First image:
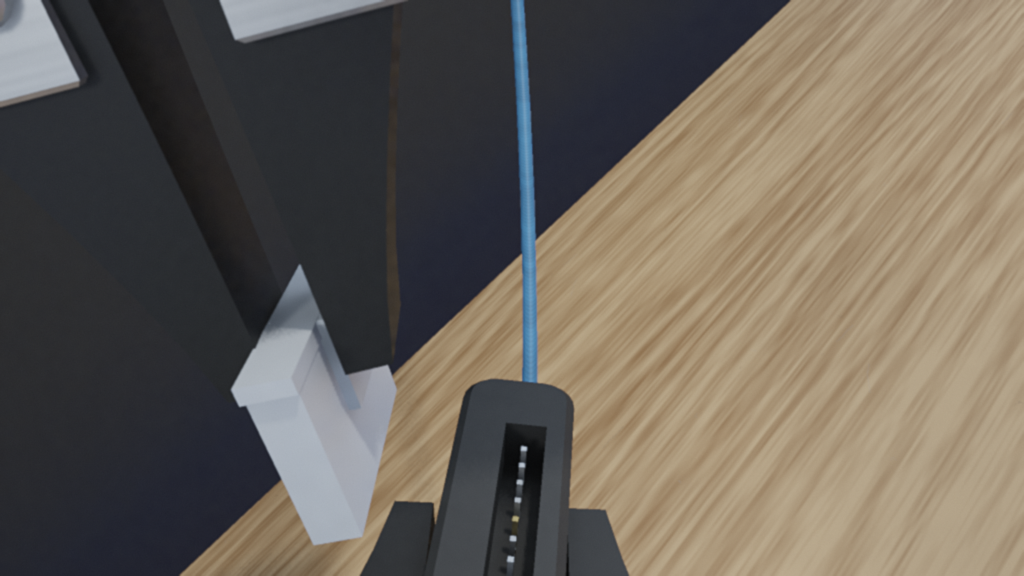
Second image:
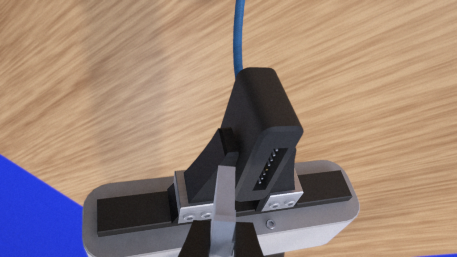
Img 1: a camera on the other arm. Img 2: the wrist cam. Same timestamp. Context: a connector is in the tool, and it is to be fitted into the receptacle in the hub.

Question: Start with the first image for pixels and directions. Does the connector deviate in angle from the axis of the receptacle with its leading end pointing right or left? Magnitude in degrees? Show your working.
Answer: Leading end at x=360, y=459
20 mm back along its center line: x=303, y=322
If it were straight, that would be at x=348, y=332
The difference has a component of 48.5 px left
At about 9.31 px/mm, that's 48.5 / 9.31 = 5.2 mm
Its tail end leans asin(5.2 / 20) = 15° that way, so its leading end points right
So: right, 15°
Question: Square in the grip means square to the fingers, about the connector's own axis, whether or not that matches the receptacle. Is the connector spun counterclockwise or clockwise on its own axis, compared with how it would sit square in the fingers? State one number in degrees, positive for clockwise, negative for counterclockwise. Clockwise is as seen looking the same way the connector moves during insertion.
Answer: 4
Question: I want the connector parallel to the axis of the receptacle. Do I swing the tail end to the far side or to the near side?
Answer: near side
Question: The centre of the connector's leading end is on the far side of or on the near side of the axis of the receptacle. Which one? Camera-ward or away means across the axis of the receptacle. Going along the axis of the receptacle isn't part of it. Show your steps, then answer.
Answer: The first image: leading end at x=360, y=459, receptacle at x=517, y=501
The second image: leading end at x=222, y=191, receptacle at x=269, y=170
Let g be the gap along the axis, d the offset away from the first image's camera, and s the offset to the right in the first image
s ≈ -19.3 mm
In the first image it looks 3.5 mm out along the axis: 0.64 g + 0.76 d + 0.11 s = 3.5
In the second image it looks 1.5 mm out along the axis: 0.87 g - 0.47 d + 0.16 s = 1.5
Solving: g = 6.4 mm, d = 2.0 mm
So: far side
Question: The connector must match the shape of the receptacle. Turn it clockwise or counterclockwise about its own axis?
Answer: clockwise
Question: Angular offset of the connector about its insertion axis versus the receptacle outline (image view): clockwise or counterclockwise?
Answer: counterclockwise
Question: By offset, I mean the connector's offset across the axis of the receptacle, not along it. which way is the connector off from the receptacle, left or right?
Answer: left
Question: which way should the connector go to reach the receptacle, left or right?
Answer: right
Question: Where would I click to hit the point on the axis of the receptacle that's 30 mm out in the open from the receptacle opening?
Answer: x=530, y=314
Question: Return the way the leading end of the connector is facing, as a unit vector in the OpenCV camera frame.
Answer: [0.23, 0.86, 0.46]
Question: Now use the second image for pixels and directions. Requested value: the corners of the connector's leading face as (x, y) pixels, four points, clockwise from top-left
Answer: x=218, y=164, x=235, y=166, x=226, y=215, x=211, y=213
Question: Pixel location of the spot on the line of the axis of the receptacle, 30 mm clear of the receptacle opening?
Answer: x=297, y=247
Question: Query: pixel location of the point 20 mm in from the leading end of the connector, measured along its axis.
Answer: x=220, y=243
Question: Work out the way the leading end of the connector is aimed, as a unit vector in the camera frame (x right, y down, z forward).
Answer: [0.03, -0.66, 0.75]
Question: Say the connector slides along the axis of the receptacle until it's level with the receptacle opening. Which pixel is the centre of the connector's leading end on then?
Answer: x=218, y=176
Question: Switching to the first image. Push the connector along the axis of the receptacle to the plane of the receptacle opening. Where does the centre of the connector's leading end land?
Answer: x=364, y=493
